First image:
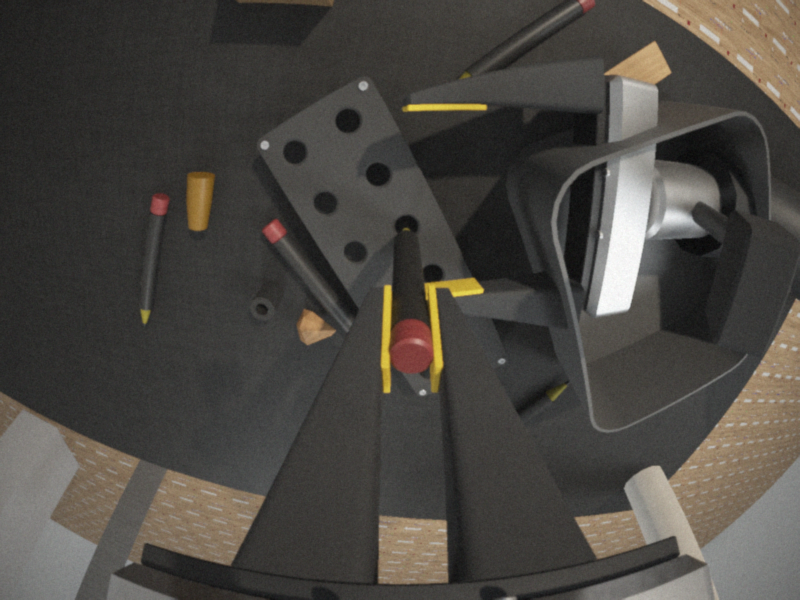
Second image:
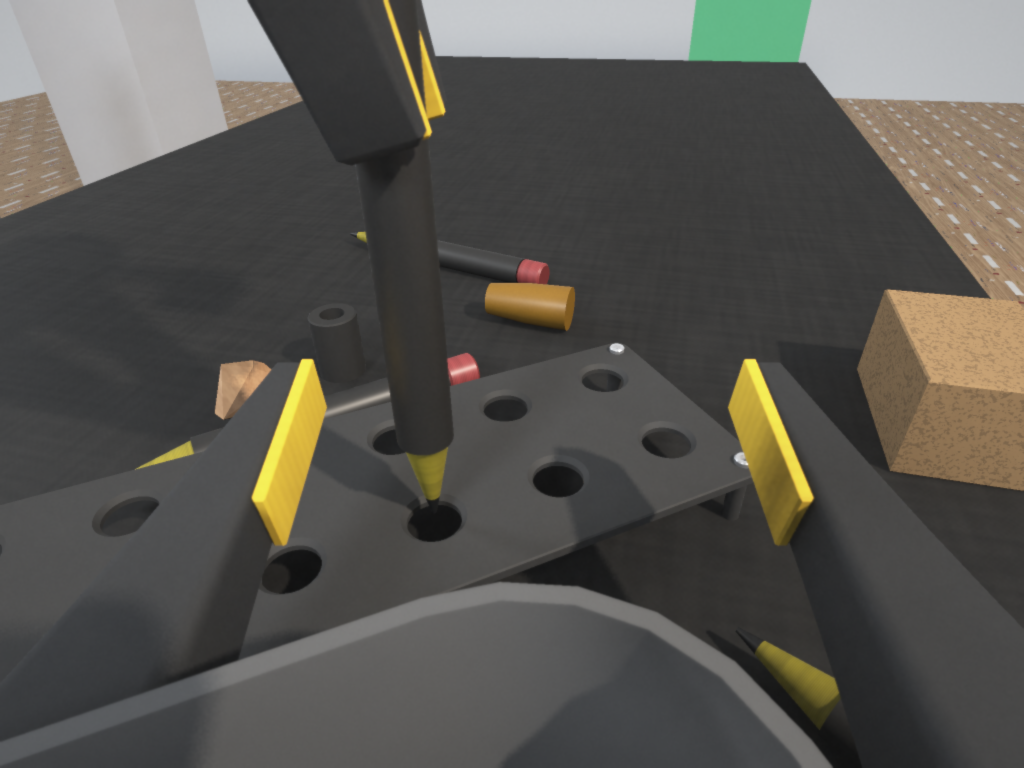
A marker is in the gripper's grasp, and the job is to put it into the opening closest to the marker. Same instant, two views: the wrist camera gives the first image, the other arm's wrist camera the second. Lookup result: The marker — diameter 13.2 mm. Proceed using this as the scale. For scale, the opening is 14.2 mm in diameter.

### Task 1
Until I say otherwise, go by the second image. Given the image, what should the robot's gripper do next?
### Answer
It's lined up and straight, so slide it straight in.
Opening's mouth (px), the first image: (406, 227)
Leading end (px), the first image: (405, 227)
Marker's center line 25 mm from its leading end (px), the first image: (406, 242)
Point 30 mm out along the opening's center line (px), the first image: (407, 244)
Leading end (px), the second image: (434, 511)
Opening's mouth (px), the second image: (434, 516)
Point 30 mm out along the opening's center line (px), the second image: (422, 424)
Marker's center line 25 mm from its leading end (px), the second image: (425, 435)
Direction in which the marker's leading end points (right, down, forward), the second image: [0.01, 0.82, 0.57]
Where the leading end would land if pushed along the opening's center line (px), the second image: (434, 515)
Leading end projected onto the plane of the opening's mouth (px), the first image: (405, 227)
